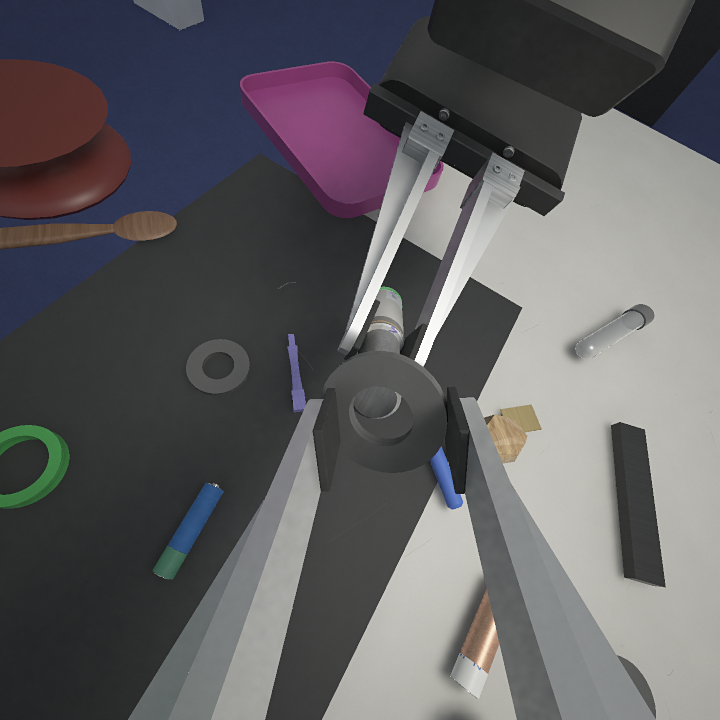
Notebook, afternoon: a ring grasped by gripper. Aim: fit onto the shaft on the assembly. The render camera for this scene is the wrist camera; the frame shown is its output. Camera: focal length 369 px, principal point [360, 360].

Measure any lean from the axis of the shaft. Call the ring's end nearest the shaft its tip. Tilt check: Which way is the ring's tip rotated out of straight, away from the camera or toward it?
The tip is rotated 4° away from the camera.

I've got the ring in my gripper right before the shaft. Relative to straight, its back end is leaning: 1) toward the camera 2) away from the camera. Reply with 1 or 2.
1

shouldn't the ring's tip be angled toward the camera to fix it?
yes

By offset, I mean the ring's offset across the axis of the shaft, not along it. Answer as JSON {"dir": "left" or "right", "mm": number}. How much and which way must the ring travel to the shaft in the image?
{"dir": "left", "mm": 3}

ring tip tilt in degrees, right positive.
13

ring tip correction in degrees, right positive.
-13

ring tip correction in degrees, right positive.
-13
